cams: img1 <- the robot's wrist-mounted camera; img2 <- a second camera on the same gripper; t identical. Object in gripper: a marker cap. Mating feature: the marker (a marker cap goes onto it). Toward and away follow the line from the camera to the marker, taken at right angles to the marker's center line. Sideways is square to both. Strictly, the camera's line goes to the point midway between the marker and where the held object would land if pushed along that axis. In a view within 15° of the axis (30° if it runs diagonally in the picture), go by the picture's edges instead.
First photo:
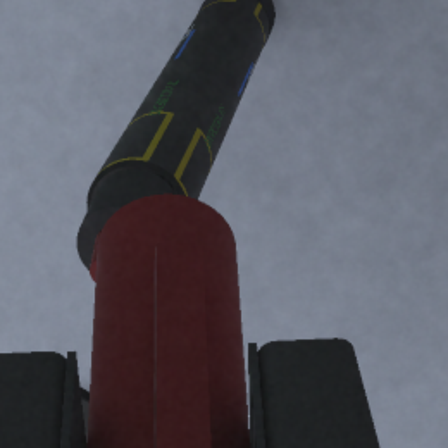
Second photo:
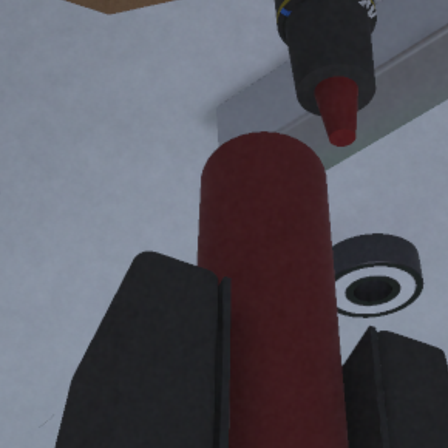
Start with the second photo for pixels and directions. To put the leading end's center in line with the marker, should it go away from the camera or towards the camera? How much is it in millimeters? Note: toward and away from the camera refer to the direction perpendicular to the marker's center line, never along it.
0 mm

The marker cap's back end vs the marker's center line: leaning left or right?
left

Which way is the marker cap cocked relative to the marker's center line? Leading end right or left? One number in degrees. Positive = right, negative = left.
1.7

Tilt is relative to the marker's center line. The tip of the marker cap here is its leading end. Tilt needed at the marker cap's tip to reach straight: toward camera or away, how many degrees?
Toward, 16.7°

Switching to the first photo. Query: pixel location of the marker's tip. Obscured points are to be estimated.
(103, 272)

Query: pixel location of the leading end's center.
(166, 249)

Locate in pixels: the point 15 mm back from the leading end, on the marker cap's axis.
(167, 341)

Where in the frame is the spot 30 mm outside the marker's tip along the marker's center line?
(34, 405)

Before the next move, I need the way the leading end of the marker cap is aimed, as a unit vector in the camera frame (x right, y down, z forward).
[-0.06, -0.60, 0.80]

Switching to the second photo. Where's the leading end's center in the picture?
(263, 182)

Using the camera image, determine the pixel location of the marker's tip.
(342, 138)

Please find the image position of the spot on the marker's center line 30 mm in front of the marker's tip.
(371, 356)

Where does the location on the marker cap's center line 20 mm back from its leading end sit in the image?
(265, 294)

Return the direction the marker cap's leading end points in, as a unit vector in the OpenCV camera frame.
[-0.06, -0.60, 0.80]

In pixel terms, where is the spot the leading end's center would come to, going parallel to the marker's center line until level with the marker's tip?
(261, 149)

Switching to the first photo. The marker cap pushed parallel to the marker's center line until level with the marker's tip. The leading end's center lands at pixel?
(174, 231)

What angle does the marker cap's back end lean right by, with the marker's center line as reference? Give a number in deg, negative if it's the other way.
14.8

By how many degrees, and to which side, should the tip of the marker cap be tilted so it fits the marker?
14.8° to the right
